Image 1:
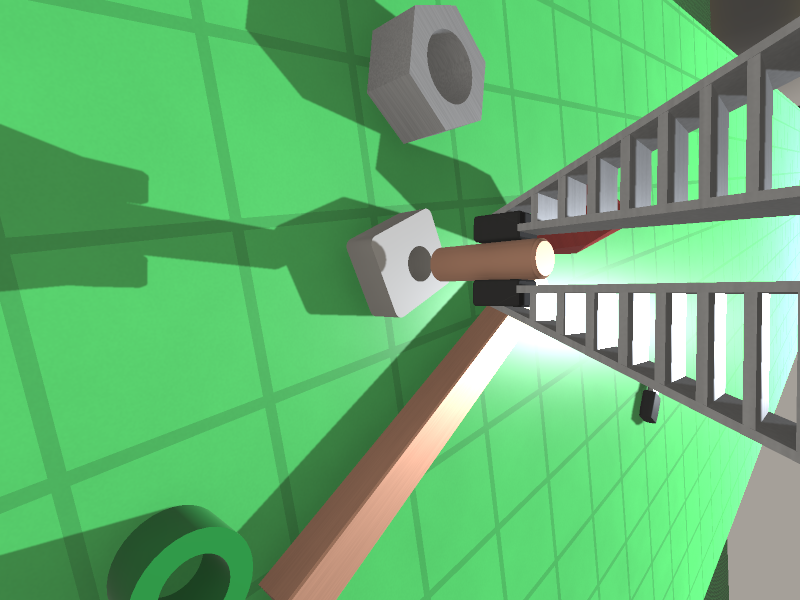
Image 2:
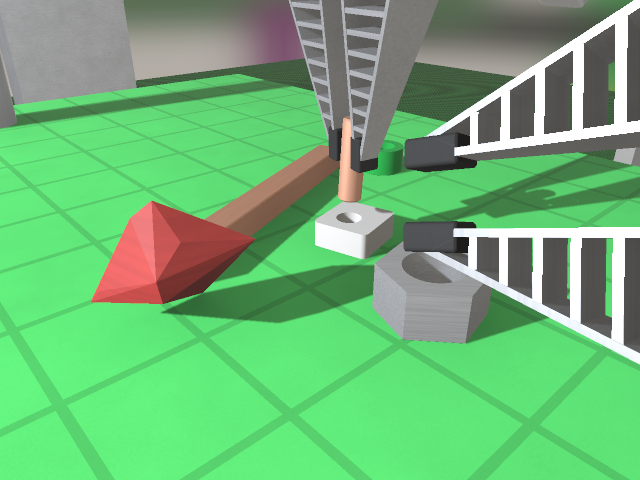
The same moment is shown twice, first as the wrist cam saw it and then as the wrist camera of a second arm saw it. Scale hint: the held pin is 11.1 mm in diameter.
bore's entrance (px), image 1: [420, 263]
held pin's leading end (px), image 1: [440, 264]
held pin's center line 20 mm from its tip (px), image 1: [489, 261]
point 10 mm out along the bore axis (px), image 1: [442, 262]
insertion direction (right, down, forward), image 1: [-0.70, -0.01, 0.71]
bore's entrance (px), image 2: [348, 217]
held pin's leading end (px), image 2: [349, 198]
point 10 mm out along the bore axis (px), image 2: [349, 198]
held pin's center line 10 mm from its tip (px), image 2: [351, 178]
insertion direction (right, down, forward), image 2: [0.00, 0.89, 0.45]
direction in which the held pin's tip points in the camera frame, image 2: [-0.05, 0.90, 0.43]
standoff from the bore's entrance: 0.009 m
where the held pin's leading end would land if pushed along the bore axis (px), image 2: [349, 216]
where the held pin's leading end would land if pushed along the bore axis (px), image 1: [419, 265]
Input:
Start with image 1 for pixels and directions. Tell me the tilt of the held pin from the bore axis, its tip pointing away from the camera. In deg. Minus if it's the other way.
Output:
3
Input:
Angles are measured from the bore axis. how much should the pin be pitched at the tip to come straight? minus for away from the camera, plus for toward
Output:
+3°
